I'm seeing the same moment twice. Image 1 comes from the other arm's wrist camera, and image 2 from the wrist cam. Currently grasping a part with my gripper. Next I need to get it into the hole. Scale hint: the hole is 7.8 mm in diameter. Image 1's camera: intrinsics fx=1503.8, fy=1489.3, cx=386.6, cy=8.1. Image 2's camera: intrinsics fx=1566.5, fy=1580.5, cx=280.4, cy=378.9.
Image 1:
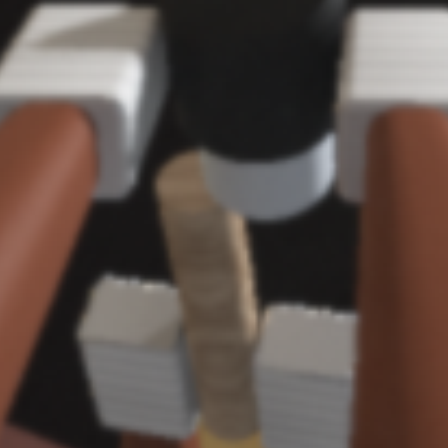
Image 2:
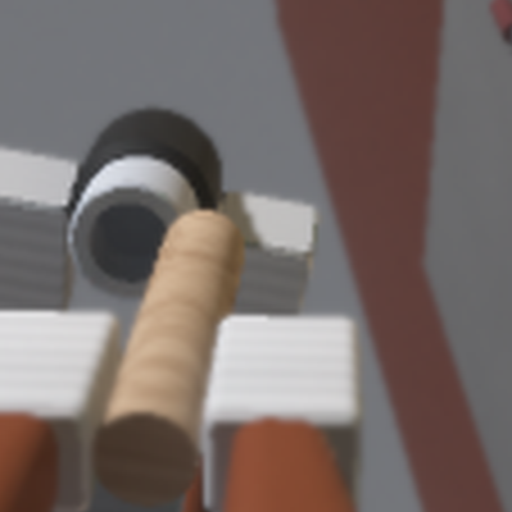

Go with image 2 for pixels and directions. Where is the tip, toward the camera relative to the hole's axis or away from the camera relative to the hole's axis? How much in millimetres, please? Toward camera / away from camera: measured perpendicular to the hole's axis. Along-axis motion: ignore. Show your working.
Image 2: tip at (205, 249), hole at (129, 242)
Image 1: tip at (196, 181), hole at (268, 169)
Let g be the gap along the axis, d the offset away from image 2's camera, and s the offset to the right in image 2
s ≈ 6.8 mm
In image 2 it looks -1.9 mm out along the axis: 0.33 g + 0.94 d - 0.06 s = -1.9
In image 1 it looks 0.5 mm out along the axis: 0.62 g + 0.79 d - 0.01 s = 0.5
Solving: g = 5.3 mm, d = -3.5 mm
So: Toward, 3.5 mm

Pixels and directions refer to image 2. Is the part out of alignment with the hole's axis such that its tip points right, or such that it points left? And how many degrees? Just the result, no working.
Right, 1°

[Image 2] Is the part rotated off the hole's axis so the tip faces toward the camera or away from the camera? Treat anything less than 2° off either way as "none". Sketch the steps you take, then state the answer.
If it were straight, the part would be seen about 19° from end-on
It's seen about 23° from end-on
Its back end leans 23 - 19 = 4° away from the camera, so its tip points toward the camera
So: Toward
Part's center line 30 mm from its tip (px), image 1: (227, 366)
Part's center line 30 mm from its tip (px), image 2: (161, 401)
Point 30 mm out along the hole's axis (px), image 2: (83, 366)
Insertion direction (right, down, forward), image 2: [0.03, -0.39, 0.92]
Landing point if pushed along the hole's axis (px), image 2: (209, 231)
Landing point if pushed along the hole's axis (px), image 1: (191, 146)

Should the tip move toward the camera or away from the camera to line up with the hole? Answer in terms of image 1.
Toward

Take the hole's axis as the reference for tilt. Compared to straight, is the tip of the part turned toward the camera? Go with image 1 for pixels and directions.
No
